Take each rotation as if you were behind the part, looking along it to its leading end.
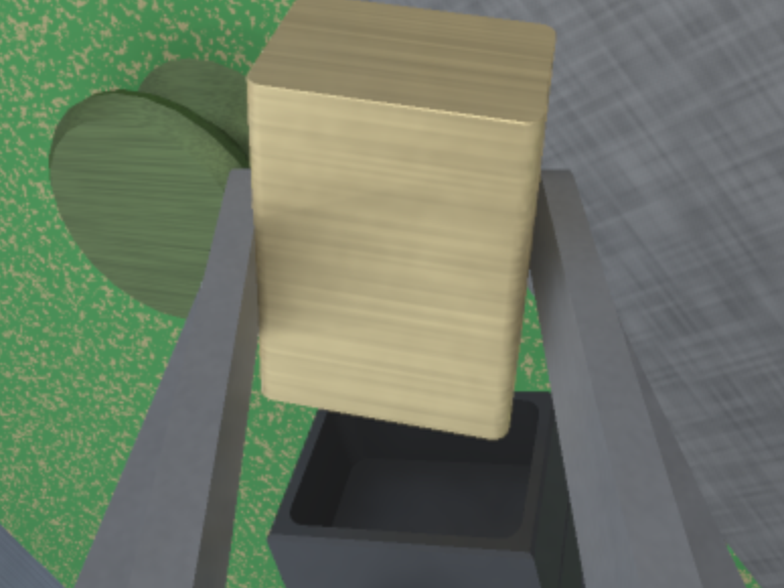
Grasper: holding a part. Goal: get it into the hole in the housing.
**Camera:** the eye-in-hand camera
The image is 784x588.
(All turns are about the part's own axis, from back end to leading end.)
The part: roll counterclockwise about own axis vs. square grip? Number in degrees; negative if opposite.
-13
